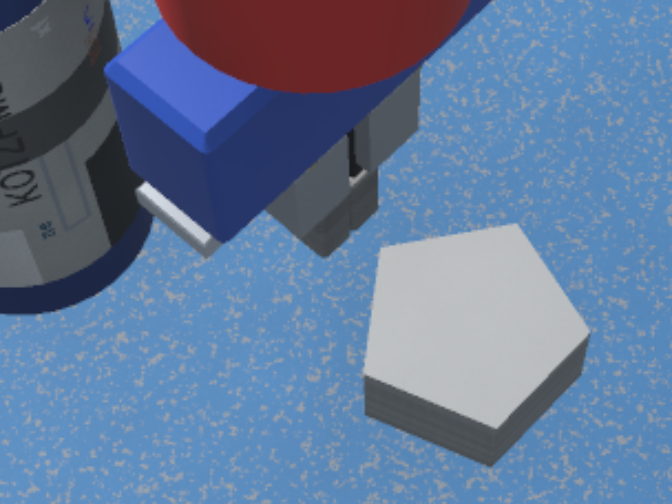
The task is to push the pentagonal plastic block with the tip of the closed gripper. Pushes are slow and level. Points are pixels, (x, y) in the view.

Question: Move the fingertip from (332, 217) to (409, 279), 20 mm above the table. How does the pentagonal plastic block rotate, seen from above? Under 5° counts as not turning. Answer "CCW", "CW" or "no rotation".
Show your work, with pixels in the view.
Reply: In the view, it goes mostly right.
The center of mass is at (467, 342). Projected to the push's height, it's at (468, 327).
The push's line passes through the center of mass.
Pushing right, through the center of mass, slides it with almost no turn.
Answer: no rotation
